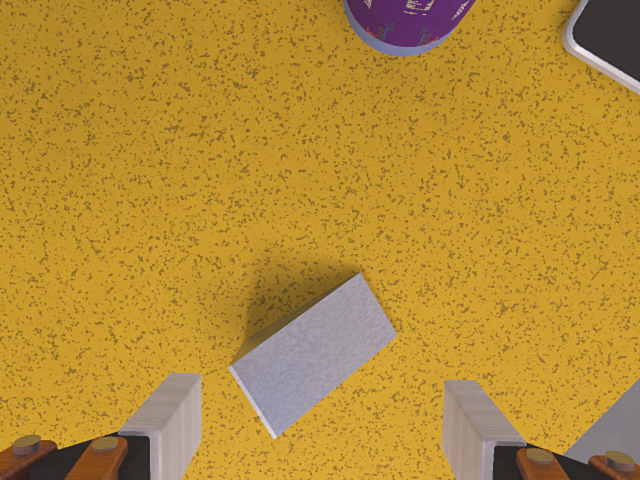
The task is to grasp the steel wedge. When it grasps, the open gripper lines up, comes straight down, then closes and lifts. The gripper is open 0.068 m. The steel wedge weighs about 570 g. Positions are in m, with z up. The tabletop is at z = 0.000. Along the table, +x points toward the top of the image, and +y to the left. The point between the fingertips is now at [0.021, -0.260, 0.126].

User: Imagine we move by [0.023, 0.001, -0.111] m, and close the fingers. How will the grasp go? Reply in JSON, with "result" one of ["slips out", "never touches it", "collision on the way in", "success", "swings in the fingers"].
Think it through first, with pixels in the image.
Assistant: Open fingertips: [256, 268] and [385, 271]
Their height above the table: 0.015 m
Way in: clear.
Between the pads: nothing. They close 0.006 m short of it.
Answer: {"result": "never touches it"}
